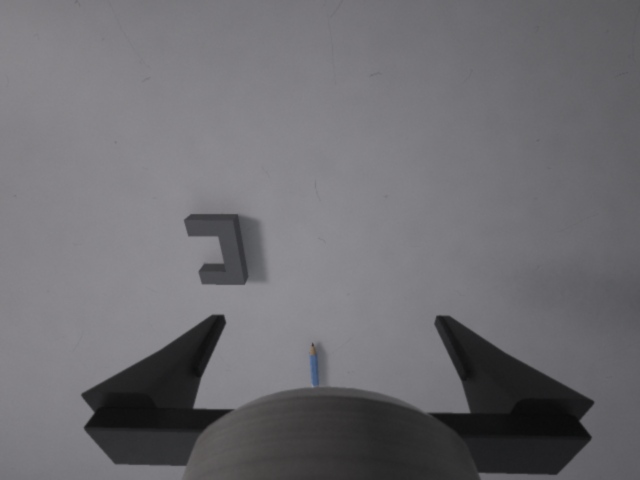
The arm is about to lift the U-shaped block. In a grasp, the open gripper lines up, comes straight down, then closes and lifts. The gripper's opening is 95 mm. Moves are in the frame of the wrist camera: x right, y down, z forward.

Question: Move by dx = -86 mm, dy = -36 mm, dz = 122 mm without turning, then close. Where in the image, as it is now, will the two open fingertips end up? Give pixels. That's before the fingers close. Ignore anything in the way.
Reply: (181, 240) and (282, 239)

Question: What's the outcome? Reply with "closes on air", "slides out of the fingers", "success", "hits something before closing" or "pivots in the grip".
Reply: success
